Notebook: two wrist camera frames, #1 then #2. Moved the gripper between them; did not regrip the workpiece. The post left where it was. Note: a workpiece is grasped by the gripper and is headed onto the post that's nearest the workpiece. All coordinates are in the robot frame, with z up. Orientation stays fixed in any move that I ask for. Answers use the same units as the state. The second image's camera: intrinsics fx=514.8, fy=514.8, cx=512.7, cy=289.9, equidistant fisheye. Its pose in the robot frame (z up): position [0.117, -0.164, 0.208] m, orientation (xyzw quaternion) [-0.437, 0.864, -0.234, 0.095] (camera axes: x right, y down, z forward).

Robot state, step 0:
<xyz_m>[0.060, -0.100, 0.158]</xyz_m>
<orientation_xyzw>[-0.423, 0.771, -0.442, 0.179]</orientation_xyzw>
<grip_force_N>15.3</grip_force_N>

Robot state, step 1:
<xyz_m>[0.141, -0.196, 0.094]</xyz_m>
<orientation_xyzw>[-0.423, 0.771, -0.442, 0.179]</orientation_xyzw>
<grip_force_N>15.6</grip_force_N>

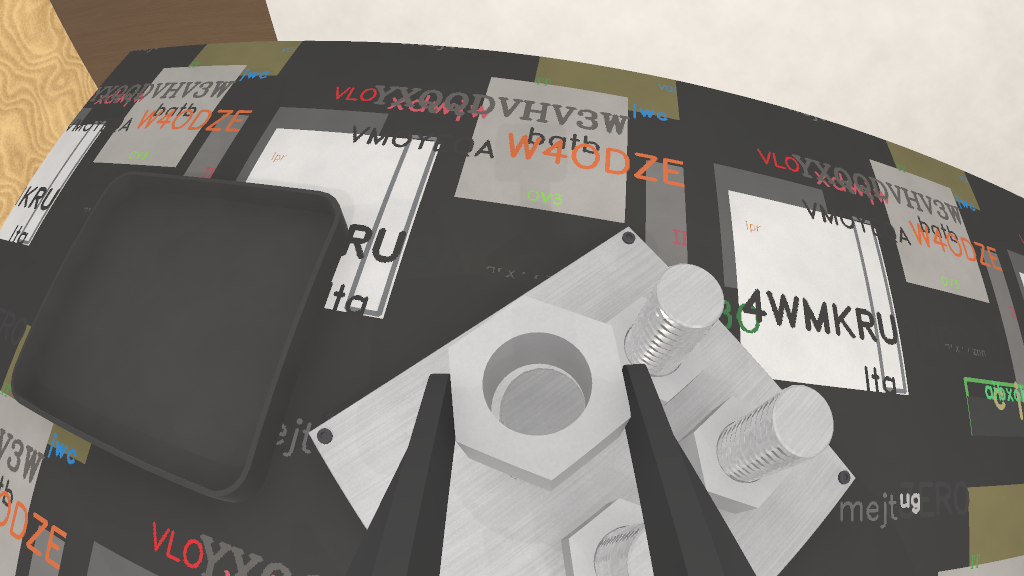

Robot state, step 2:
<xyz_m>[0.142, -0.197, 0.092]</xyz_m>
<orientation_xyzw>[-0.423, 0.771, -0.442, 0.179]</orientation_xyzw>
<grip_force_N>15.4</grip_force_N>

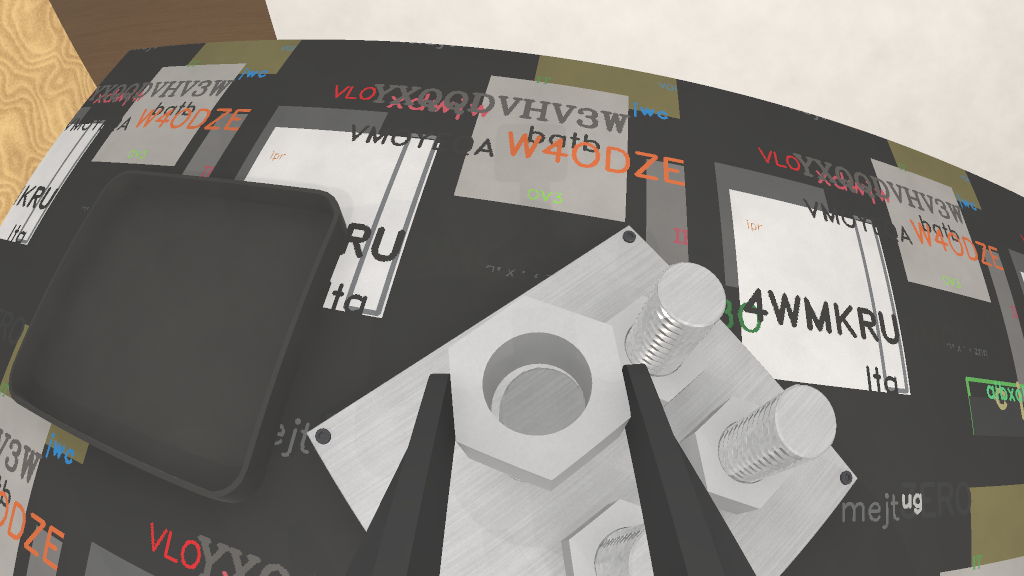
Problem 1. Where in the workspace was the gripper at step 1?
[0.141, -0.196, 0.094]

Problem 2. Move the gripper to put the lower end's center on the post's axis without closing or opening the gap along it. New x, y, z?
[0.142, -0.199, 0.092]
